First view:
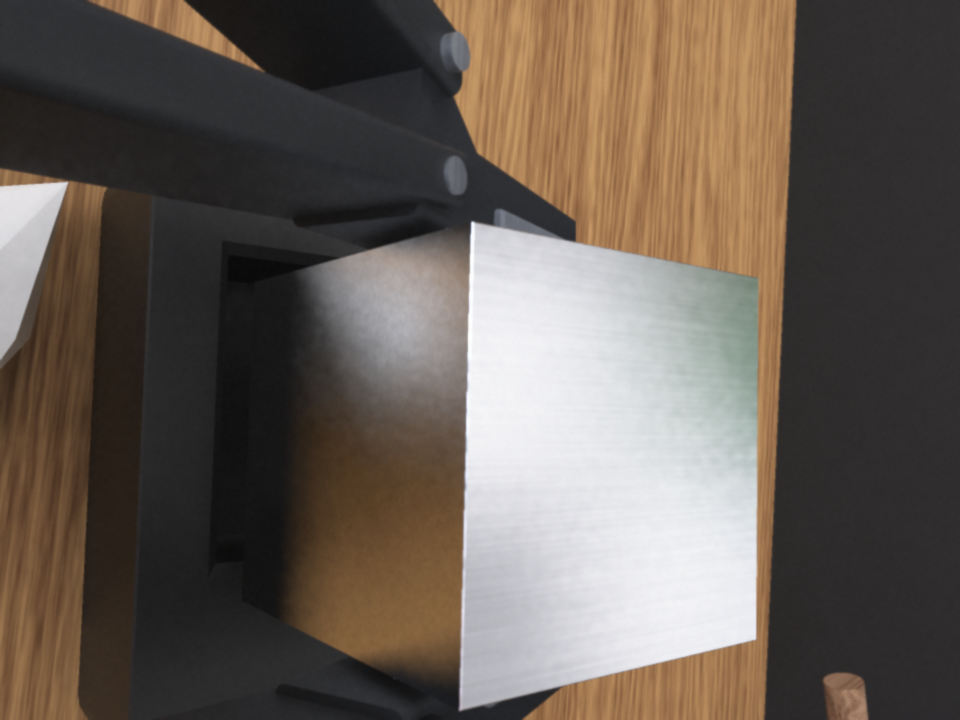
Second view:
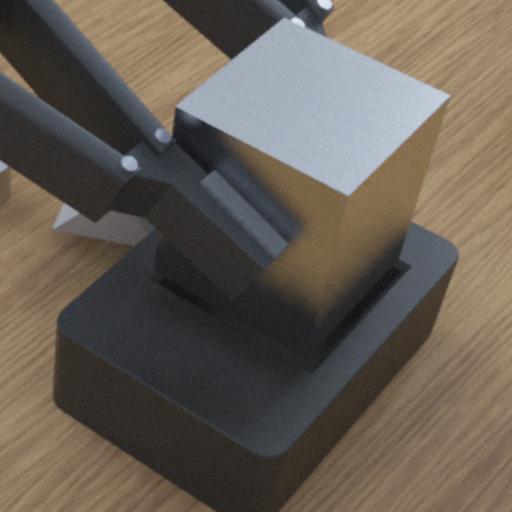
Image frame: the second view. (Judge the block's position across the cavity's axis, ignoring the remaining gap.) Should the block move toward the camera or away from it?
away

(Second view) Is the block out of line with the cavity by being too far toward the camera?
Yes

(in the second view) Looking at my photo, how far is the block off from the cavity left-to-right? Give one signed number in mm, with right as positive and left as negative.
-1.8 mm

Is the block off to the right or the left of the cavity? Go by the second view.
It's off to the left.

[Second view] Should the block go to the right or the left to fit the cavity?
It should go to the right.
